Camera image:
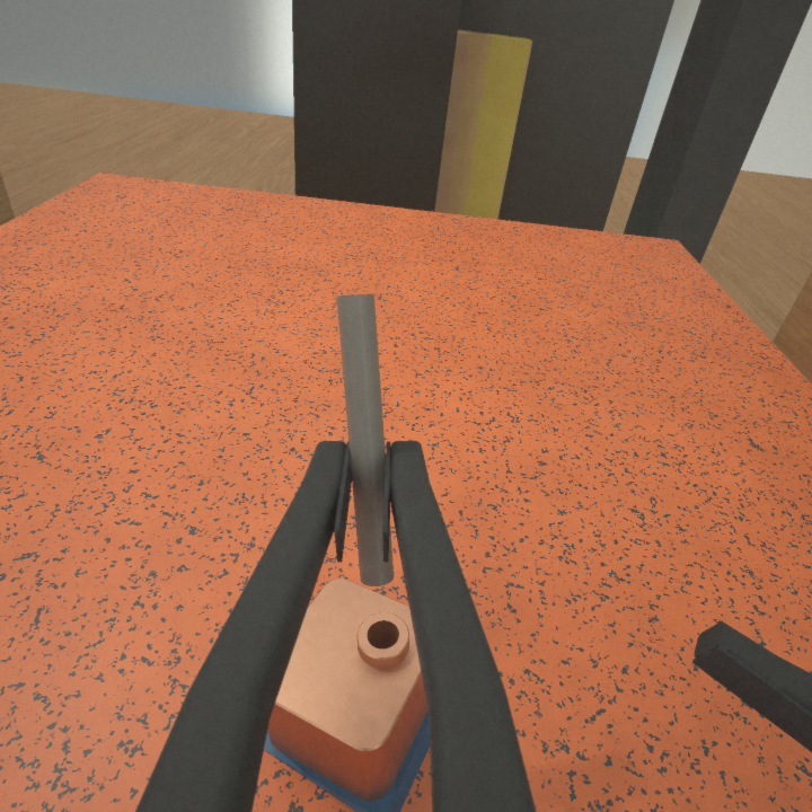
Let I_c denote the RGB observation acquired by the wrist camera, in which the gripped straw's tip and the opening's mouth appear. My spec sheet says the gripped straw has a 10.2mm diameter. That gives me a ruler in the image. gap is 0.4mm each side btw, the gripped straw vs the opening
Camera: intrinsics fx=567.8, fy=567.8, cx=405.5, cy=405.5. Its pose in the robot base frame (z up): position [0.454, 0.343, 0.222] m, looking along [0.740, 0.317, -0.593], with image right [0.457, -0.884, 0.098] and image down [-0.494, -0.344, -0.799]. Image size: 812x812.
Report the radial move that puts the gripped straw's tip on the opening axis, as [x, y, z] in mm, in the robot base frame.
[4.2, 1.5, -0.2]
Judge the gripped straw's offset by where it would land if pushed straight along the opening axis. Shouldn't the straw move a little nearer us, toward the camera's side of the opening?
No
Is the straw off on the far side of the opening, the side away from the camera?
No
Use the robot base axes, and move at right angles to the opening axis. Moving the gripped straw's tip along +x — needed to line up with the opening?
Yes
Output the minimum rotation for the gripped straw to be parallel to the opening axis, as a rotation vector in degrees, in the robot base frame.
[12, -17, 2]
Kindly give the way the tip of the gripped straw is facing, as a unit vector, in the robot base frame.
[-0.30, -0.32, -0.90]
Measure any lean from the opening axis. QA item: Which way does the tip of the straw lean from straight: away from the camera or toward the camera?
The tip leans 21° toward the camera.
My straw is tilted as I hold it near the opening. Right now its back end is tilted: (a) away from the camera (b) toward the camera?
a
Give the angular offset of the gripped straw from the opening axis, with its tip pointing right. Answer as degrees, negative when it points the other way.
+1
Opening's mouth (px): (383, 634)
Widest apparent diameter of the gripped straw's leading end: 34 px
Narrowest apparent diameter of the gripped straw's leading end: 17 px
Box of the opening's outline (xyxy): [367, 620, 399, 649]
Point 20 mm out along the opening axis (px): (381, 596)
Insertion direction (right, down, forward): [0.01, 0.83, 0.55]
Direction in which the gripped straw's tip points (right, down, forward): [0.06, 0.98, 0.21]
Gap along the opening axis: 3.4 cm
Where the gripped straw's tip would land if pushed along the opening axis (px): (380, 646)
